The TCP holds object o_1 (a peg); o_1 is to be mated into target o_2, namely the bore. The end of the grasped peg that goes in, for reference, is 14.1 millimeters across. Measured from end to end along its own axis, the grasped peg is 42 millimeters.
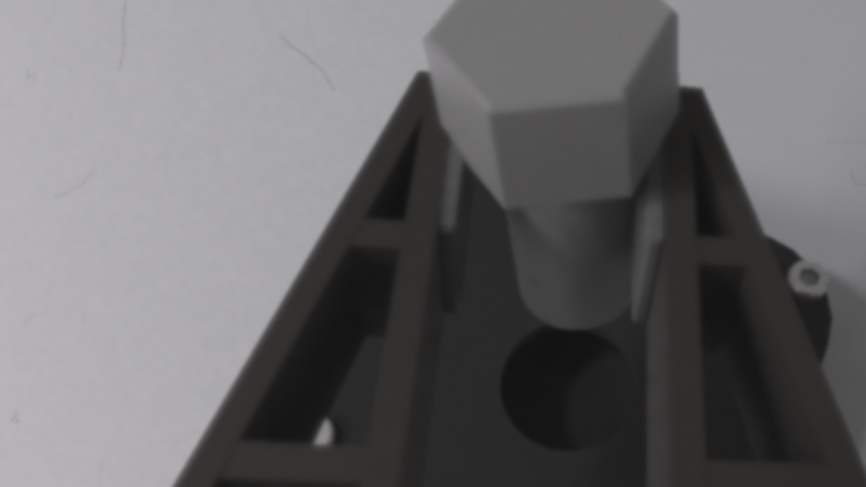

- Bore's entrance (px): x=568, y=383
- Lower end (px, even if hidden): x=580, y=283
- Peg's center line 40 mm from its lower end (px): x=552, y=36
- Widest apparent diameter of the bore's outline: 137 px
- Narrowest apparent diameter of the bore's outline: 128 px
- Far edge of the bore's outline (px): x=571, y=321
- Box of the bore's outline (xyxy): [500, 321, 637, 450]
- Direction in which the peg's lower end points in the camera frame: [0.04, 0.73, 0.68]
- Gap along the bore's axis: 24 mm
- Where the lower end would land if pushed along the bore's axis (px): x=575, y=378
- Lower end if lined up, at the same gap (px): x=572, y=288

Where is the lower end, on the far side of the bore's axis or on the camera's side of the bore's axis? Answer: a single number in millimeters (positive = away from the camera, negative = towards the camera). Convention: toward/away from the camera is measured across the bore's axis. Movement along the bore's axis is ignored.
1

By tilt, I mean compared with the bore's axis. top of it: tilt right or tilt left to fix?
right

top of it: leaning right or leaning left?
left

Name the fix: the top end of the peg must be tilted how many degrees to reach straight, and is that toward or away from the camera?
4 degrees toward the camera

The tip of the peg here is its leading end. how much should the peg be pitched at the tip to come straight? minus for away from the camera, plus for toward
-4°
